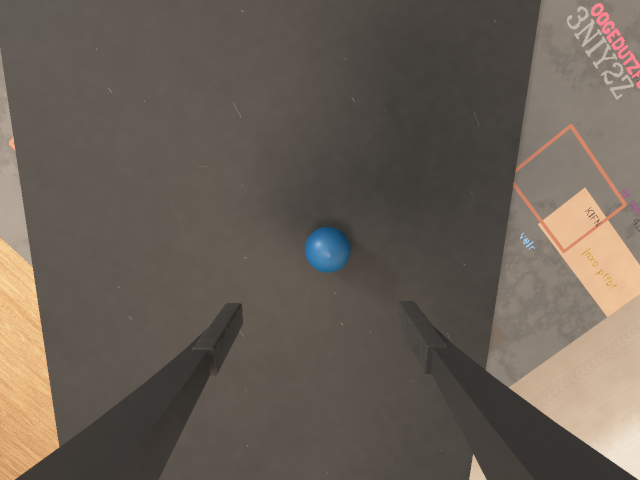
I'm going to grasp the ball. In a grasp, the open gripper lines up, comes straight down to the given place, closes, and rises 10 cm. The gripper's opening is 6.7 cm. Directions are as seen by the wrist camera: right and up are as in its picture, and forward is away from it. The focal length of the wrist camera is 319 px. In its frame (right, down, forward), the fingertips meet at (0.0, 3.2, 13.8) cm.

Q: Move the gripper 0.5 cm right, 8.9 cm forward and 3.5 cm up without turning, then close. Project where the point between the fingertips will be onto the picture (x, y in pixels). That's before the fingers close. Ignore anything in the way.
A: (326, 235)

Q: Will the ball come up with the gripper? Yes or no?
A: No

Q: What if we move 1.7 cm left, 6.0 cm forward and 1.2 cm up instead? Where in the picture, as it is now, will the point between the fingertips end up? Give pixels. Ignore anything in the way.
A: (293, 271)

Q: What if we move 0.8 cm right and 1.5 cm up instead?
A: (338, 278)

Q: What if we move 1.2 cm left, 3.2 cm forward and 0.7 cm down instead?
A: (296, 311)
